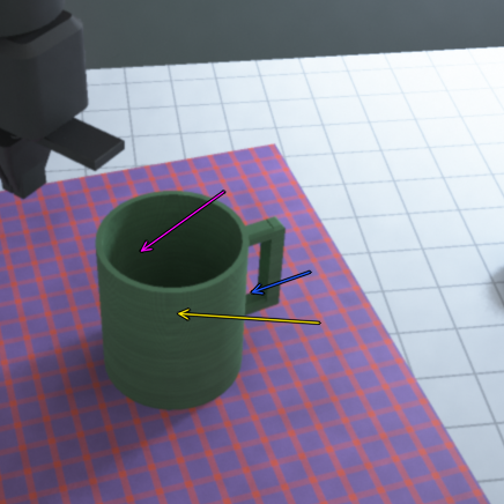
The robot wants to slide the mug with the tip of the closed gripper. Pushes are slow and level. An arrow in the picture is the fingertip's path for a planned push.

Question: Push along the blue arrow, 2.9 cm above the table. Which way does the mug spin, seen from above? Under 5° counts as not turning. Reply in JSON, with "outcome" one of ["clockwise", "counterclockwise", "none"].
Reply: {"outcome": "none"}

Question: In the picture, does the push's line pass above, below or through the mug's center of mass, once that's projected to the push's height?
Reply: Through it

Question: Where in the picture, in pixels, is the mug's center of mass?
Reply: (182, 306)

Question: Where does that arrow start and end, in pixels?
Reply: From (309, 272) to (252, 292)
